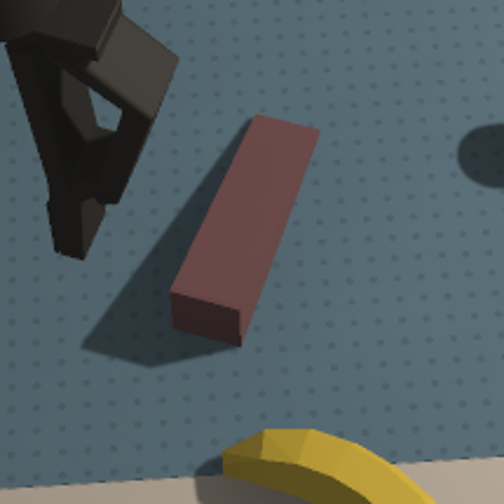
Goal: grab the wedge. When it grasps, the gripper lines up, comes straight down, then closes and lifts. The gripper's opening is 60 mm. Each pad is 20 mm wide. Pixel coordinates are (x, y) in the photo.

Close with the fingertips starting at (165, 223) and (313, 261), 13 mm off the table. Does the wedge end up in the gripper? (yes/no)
yes
